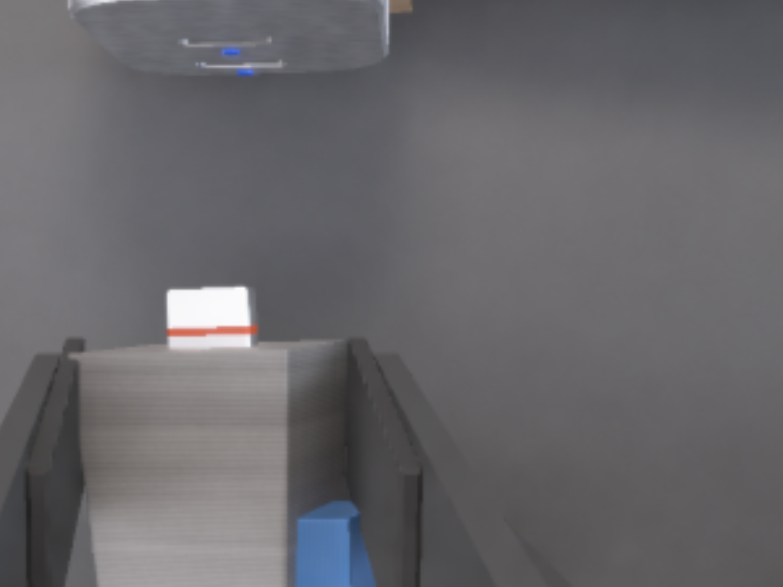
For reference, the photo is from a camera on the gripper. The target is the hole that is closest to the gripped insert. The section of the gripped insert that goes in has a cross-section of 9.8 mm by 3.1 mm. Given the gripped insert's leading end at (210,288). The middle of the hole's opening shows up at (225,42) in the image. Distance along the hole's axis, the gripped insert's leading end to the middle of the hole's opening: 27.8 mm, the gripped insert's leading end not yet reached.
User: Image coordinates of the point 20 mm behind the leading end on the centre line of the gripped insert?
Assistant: (217,472)

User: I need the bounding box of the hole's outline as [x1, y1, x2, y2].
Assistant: [177, 37, 272, 46]

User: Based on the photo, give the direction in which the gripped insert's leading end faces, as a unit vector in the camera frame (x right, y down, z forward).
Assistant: [-0.04, -1.00, 0.09]

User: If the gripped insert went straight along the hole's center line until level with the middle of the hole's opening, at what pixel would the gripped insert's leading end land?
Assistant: (209,40)

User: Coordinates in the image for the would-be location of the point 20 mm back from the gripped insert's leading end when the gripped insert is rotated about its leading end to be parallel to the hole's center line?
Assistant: (210,473)

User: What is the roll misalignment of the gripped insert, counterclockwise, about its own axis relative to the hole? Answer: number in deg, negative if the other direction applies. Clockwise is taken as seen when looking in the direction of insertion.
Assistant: 14

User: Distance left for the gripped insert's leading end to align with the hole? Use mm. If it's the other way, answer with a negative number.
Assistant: -1.7

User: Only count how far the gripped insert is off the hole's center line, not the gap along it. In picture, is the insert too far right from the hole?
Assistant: No

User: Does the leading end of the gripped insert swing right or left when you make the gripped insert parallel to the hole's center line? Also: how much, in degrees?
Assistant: Right, 2°

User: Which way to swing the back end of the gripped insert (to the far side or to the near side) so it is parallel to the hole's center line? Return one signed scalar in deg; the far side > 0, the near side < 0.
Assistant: -2

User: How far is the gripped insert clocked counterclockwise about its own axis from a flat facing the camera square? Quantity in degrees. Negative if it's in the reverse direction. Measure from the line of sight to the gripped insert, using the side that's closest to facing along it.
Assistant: 22

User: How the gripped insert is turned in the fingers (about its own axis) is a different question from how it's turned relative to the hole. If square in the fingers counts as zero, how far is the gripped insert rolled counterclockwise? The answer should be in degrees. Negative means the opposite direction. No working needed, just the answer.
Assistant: 23

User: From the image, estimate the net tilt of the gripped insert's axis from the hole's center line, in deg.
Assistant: 3°
